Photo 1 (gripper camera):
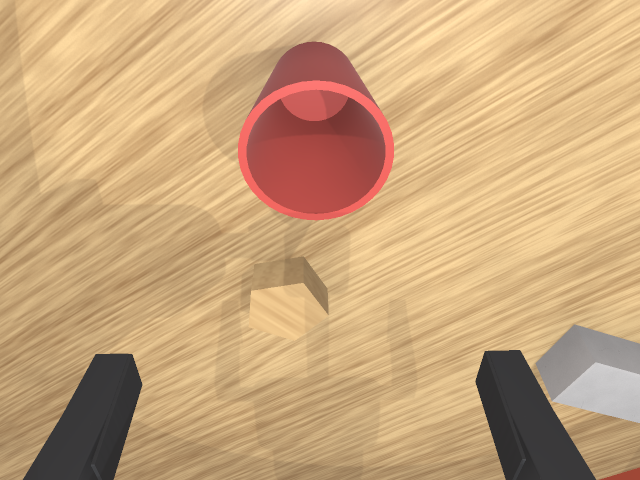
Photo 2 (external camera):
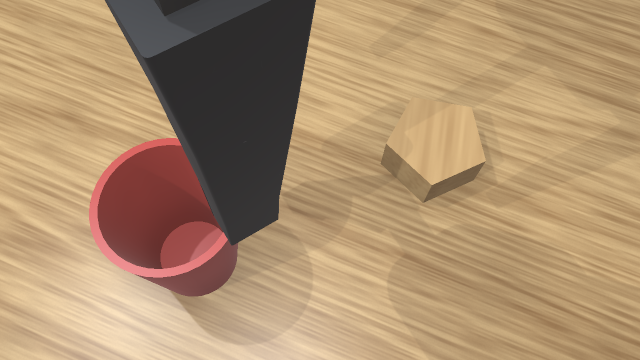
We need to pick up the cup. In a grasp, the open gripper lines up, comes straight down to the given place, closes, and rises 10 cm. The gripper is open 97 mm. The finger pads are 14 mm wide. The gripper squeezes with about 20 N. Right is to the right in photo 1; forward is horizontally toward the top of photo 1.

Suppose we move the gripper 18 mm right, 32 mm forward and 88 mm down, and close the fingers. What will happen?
The fingers miss it, and close on air.

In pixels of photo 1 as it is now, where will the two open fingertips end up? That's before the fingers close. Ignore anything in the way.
(226, 126) and (480, 126)

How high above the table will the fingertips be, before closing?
81 mm

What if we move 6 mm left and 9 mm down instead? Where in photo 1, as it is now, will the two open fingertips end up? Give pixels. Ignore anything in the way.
(125, 344) and (451, 342)

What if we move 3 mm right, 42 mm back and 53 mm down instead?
(199, 329) and (432, 328)

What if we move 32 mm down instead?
(163, 291) and (454, 289)

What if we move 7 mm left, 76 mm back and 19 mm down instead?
(175, 451) and (415, 448)

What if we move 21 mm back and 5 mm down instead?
(156, 398) and (462, 395)

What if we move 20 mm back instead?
(153, 411) and (468, 408)
